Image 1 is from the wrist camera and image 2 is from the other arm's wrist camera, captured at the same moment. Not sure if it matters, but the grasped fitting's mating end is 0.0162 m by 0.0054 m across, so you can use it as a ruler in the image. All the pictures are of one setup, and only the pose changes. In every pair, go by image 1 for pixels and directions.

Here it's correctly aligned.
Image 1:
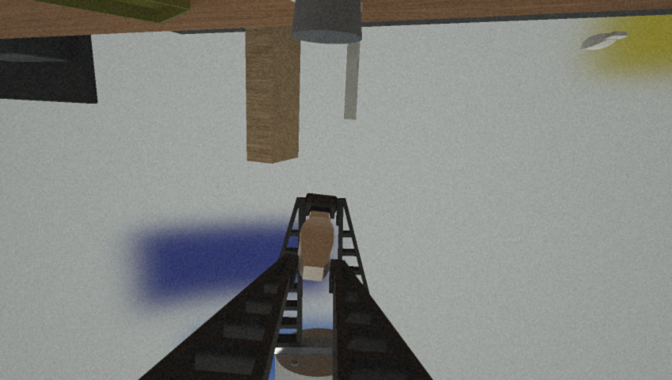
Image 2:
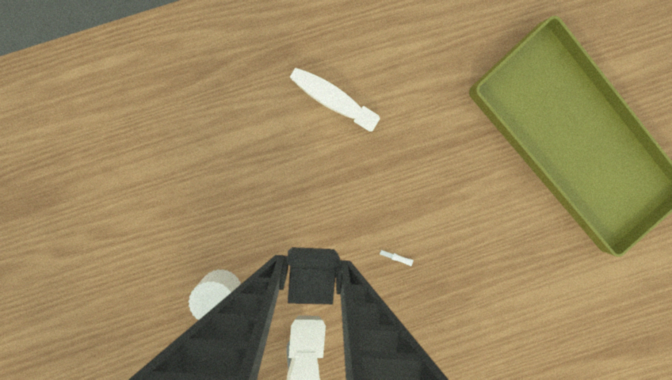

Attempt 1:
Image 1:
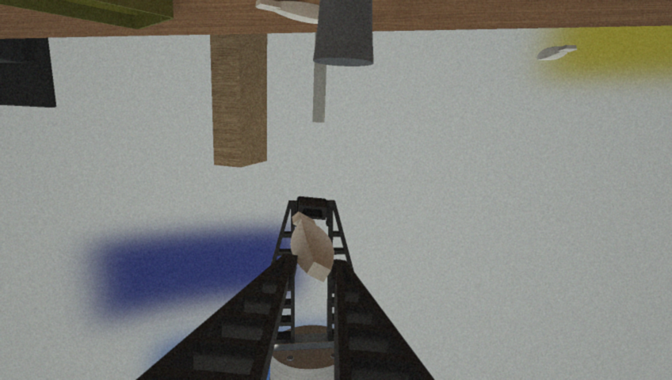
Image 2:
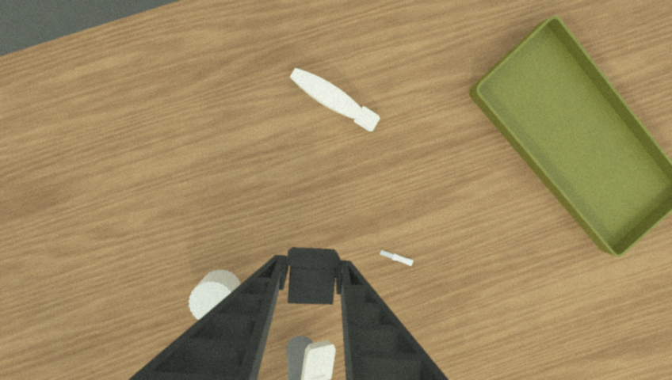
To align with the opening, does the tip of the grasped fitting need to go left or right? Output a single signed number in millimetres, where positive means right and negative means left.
6.2
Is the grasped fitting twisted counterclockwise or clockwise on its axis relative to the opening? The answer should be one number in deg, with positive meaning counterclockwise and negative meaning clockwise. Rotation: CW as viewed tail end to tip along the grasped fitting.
-25
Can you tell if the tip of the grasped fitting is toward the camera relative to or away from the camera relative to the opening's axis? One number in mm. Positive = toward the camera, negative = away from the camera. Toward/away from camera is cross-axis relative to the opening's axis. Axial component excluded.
3.8
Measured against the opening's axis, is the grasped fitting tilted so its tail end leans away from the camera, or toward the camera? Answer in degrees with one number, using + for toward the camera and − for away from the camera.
1
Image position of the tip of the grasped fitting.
(304, 218)
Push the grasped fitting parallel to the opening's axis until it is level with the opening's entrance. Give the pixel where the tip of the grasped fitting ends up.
(303, 208)
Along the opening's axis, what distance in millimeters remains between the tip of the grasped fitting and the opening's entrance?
24.3 mm

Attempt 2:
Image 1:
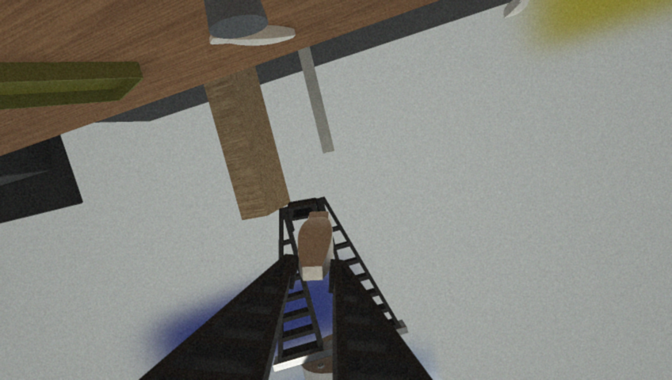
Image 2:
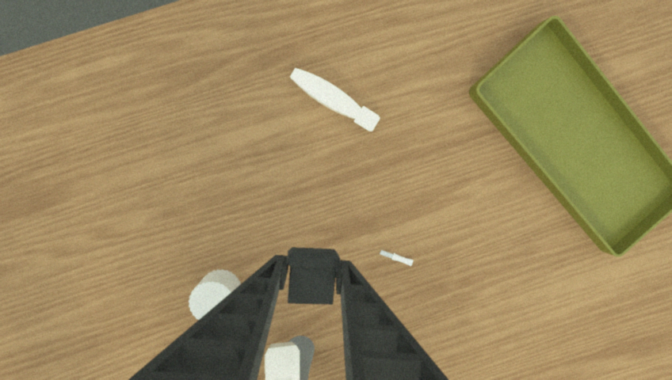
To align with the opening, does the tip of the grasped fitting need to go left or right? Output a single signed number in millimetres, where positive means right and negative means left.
-11.6
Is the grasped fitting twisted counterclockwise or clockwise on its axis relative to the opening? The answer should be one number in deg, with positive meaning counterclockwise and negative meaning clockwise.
-7
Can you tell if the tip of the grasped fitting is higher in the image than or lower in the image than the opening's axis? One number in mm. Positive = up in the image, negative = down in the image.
2.7
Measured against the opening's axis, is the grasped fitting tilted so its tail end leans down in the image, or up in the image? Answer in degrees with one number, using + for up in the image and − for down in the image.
-6
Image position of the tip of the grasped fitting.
(319, 214)
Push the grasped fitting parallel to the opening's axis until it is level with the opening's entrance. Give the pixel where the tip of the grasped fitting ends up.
(318, 208)
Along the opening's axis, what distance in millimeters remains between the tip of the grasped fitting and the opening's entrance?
23.6 mm

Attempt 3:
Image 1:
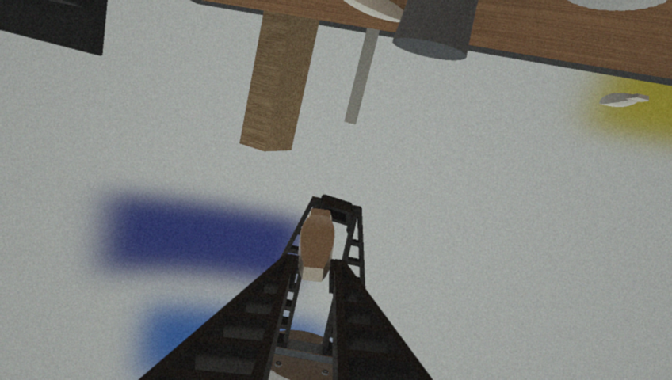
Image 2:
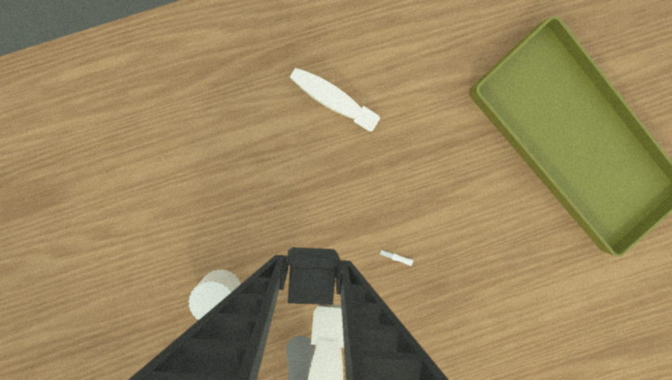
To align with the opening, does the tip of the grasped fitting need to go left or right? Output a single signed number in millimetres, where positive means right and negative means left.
10.3
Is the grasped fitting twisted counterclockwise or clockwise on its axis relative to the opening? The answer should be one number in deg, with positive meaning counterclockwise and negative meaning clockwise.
11
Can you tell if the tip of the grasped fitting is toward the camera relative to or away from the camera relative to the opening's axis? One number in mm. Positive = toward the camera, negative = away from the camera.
2.5
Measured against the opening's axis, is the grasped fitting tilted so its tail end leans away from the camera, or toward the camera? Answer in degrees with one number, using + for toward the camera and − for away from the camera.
-1
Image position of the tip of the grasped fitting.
(320, 212)
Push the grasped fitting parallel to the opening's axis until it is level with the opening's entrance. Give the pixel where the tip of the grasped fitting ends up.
(320, 211)
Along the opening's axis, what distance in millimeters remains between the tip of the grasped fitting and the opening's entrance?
2.7 mm

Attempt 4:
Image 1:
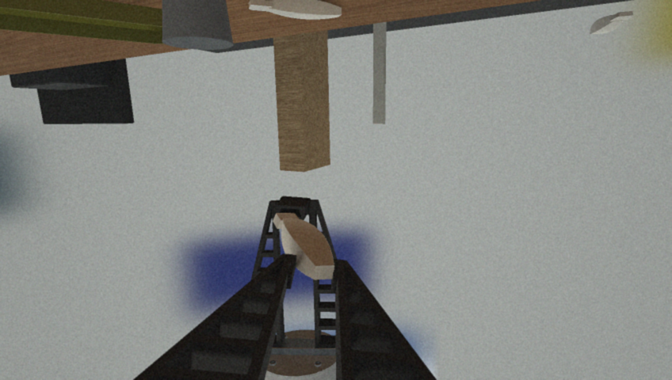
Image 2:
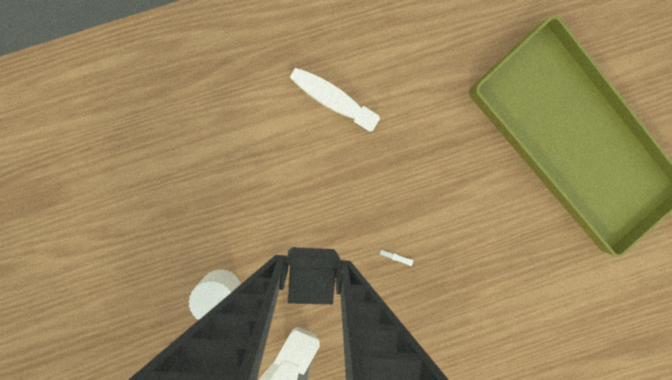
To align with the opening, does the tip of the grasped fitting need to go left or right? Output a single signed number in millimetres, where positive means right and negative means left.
-0.2
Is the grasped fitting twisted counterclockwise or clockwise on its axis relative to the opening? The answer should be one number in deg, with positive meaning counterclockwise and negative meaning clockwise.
-4
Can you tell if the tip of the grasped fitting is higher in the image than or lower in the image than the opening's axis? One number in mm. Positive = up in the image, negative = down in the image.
2.8
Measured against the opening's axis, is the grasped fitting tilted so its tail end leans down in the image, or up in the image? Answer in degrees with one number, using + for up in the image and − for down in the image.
-1
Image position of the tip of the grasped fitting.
(284, 216)
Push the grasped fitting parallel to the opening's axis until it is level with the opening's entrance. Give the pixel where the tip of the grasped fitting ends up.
(290, 208)
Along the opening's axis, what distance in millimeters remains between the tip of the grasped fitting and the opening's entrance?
18.4 mm

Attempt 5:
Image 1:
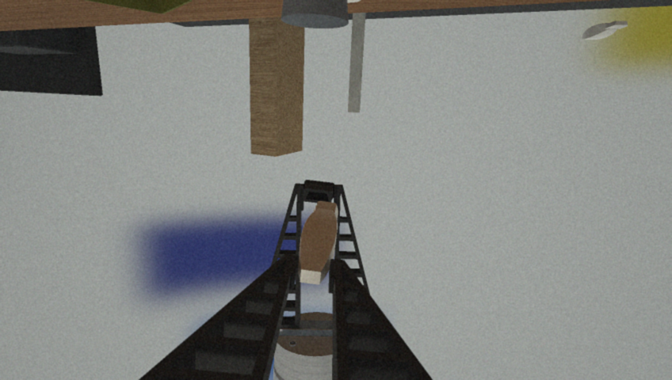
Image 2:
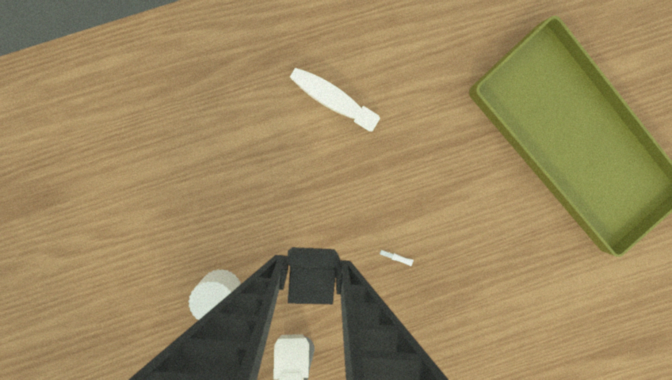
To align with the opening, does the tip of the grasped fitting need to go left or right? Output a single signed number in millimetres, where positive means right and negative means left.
-7.3
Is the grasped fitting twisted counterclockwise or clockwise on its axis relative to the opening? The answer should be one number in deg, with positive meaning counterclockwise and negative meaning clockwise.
0
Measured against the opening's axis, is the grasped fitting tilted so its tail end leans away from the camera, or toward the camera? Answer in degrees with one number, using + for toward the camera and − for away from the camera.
-5
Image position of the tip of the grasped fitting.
(326, 204)
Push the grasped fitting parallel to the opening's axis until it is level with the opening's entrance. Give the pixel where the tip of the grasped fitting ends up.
(327, 197)
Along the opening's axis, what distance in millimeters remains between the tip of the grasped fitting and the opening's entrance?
19.0 mm
